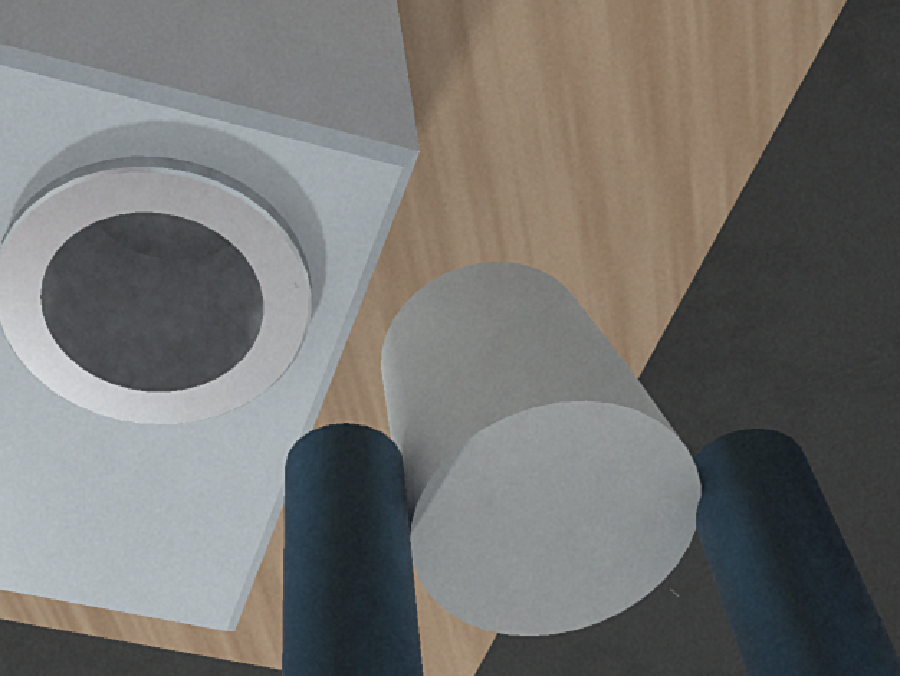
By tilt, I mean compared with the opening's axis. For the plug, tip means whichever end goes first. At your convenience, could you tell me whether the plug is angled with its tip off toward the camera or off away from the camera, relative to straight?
Away
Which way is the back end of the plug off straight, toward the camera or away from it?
Toward the camera, by 6°.
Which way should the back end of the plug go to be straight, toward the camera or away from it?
Away from the camera, by 6°.
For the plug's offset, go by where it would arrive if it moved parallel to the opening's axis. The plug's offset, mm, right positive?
35.8 mm
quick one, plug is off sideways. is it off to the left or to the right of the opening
to the right
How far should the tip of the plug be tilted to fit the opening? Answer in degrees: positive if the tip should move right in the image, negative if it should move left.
+6°
